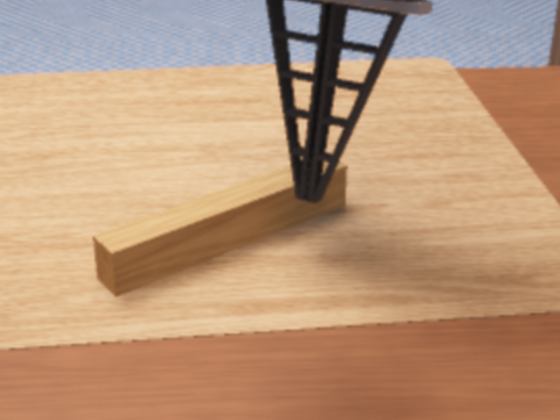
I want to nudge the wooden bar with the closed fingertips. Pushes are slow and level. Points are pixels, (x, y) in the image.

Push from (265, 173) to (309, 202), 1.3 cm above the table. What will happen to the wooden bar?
It slides, and turns clockwise by about 20° (seen from above).
